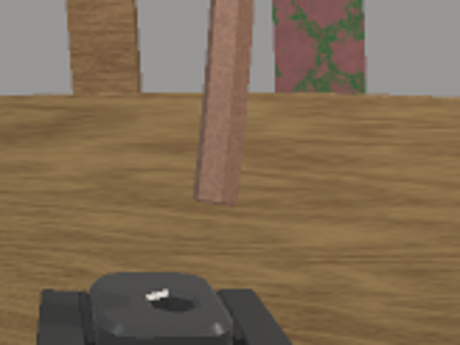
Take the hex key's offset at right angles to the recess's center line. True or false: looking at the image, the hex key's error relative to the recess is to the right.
True
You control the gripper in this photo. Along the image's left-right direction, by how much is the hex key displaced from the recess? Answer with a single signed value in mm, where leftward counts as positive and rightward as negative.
-4.6 mm
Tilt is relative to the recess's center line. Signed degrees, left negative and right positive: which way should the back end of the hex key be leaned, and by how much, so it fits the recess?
-3°
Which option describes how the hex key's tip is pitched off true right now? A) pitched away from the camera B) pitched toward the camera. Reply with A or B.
B
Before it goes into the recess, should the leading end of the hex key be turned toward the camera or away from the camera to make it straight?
away
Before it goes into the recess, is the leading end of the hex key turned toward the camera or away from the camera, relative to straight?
toward
